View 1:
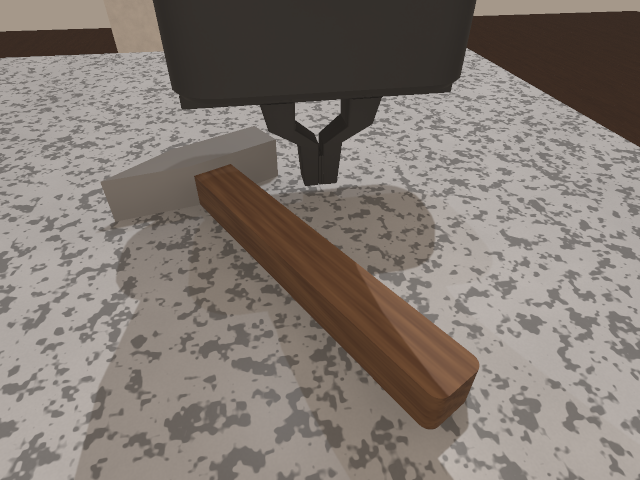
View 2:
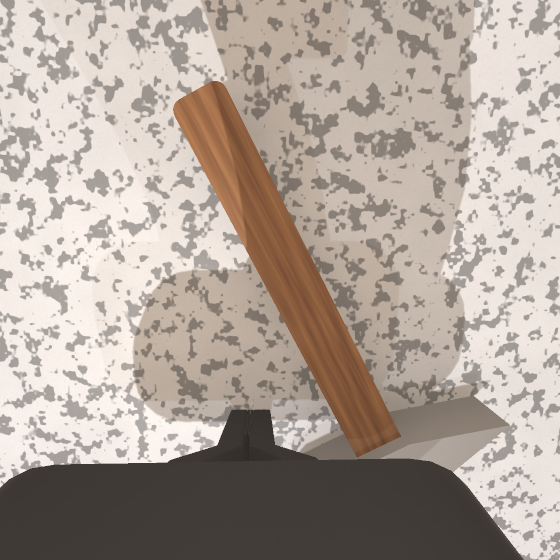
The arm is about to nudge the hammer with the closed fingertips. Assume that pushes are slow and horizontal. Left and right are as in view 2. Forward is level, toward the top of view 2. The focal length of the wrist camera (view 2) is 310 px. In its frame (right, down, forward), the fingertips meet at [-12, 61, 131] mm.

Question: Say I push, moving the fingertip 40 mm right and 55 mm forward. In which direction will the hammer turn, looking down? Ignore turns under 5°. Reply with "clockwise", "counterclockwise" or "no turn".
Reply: clockwise
